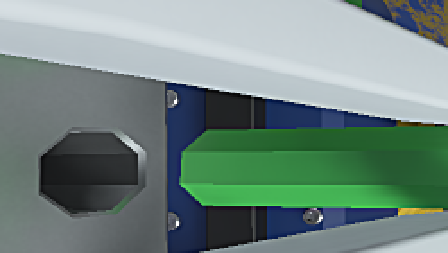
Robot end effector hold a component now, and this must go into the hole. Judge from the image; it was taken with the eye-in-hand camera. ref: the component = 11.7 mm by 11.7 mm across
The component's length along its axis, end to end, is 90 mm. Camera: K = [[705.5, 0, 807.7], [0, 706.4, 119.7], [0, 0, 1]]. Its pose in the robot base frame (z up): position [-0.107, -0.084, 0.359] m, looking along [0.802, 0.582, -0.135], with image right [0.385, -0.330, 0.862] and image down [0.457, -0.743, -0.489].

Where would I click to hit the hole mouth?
(95, 171)
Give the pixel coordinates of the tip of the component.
(221, 167)
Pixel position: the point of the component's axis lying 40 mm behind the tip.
(435, 167)
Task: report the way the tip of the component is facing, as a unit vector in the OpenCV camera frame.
[-0.97, 0.02, 0.23]
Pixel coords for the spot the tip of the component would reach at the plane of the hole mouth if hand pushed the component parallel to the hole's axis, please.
(126, 168)
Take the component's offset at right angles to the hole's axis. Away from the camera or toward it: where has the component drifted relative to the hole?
Away from it
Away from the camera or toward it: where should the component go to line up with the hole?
Toward it
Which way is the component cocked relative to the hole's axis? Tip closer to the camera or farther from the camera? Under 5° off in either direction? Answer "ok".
ok
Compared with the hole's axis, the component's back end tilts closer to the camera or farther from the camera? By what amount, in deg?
Closer, 0.2°
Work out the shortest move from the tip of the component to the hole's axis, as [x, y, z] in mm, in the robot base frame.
[-3.7, -2.3, -0.3]
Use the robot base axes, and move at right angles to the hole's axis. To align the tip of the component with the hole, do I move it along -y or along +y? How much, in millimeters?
-y, 2.3 mm
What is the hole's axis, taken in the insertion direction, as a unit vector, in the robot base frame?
[-0.18, 0.44, -0.88]
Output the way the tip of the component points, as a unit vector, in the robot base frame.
[-0.18, 0.44, -0.88]
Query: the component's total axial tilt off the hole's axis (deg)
0.4°
